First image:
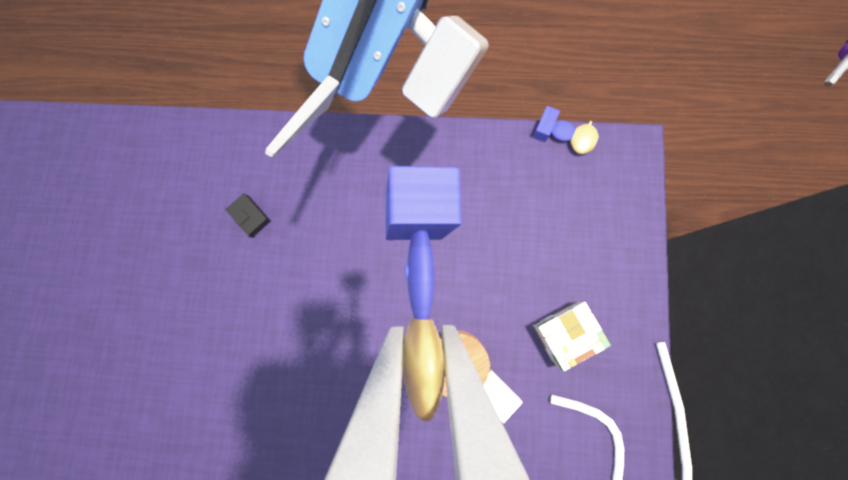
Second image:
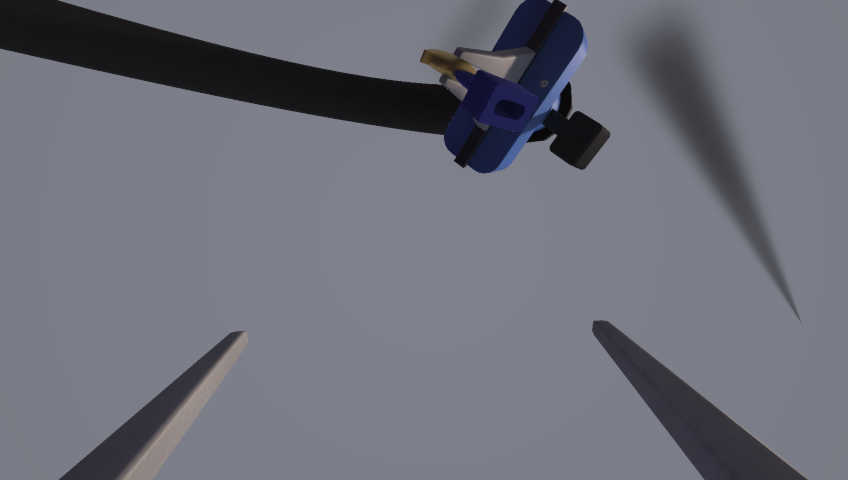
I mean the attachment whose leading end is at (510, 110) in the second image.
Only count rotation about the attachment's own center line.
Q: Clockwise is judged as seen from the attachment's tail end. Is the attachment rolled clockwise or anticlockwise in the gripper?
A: Clockwise
